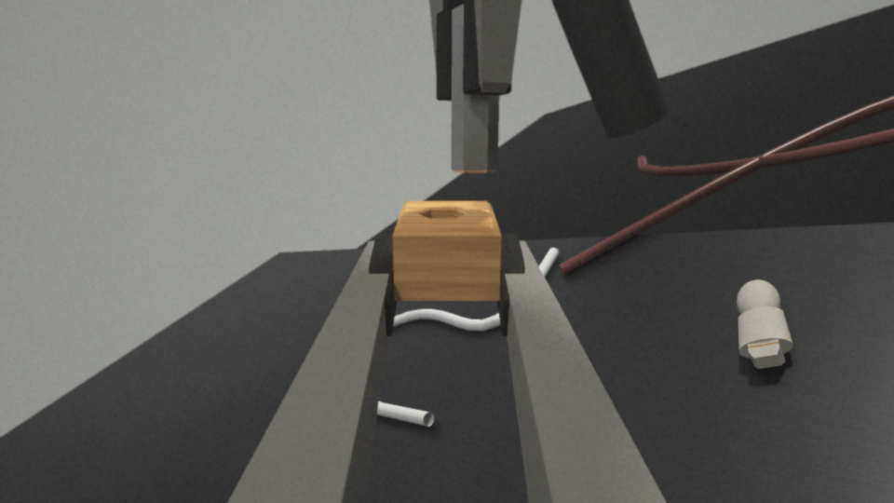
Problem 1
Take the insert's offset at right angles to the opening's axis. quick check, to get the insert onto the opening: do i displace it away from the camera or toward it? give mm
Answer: toward the camera, 3 mm
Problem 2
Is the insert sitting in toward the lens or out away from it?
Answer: out
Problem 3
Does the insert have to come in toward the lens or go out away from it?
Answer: in
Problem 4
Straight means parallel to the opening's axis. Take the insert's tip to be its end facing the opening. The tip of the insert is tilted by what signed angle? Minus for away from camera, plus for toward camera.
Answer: +7°
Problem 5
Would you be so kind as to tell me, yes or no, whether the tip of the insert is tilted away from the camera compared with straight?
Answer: No
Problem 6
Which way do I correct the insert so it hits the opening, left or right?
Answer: left
